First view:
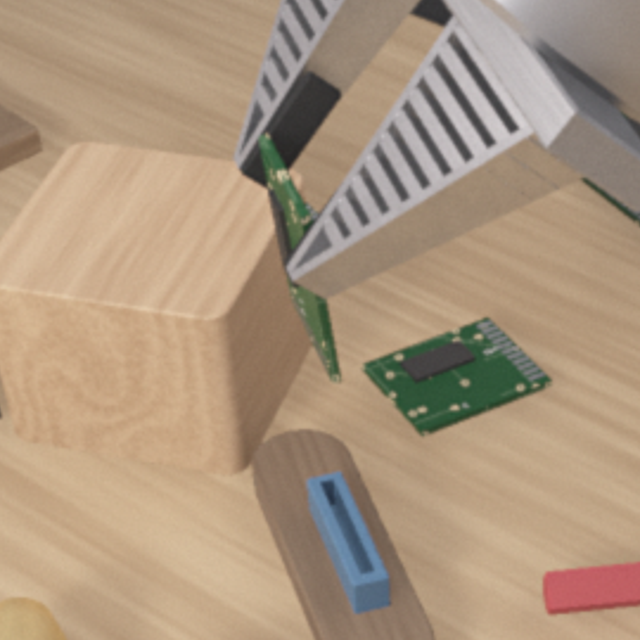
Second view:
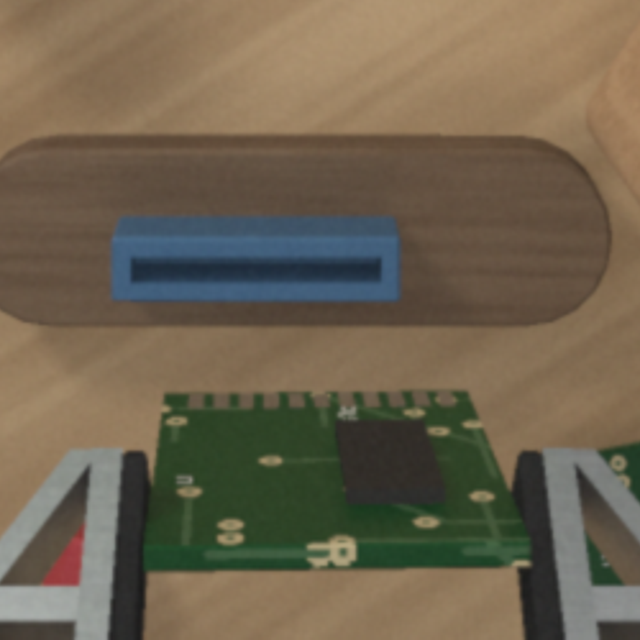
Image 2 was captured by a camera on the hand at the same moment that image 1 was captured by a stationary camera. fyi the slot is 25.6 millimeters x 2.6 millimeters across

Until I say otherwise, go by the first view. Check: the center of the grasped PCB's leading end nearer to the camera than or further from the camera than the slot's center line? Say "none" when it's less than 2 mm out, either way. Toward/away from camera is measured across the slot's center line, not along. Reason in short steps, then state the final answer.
The first view: leading end at (316, 341), slot at (346, 525)
The second view: leading end at (316, 401), slot at (255, 270)
Let g be the gap along the axis, d the offset away from the first view's camera, and s the offset to the right in the first view
s ≈ -2.6 mm
In the first view it looks 29.7 mm out along the axis: 0.75 g + 0.66 d = 29.7
In the second view it looks 5.5 mm across the axis (right is positive): 0.98 d - 0.17 s = 5.5
Solving: g = 35.1 mm, d = 5.2 mm
Answer: Further

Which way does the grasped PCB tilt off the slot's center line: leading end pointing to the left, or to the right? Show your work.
Leading end at (316, 341)
30 mm back along its center line: (283, 174)
If it were straight, that would be at (302, 173)
The difference has a component of 18.6 px to the left
At about 6.68 px/mm, that's 18.6 / 6.68 = 2.8 mm
Its tail end leans asin(2.8 / 30) = 5° that way, so its leading end points to the right
Answer: Right

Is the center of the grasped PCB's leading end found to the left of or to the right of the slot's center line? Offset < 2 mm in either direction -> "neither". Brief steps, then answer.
Leading end at (316, 341), slot at (346, 525)
Gap along the axis ≈ 35.0 mm
Pushed straight in, it lands at (330, 507)
Its miss has a component of 14.7 px to the left
Scale that way ≈ 5.65 px/mm
Offset = 14.7 / 5.65 = 2.6 mm
Answer: Left
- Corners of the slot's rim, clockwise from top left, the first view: (319, 482), (333, 479), (375, 571), (360, 574)
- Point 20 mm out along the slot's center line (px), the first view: (339, 434)
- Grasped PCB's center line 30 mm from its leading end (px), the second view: (337, 557)
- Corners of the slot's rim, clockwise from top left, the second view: (130, 257), (381, 257), (381, 283), (130, 283)
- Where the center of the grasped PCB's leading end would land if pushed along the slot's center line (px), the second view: (310, 257)
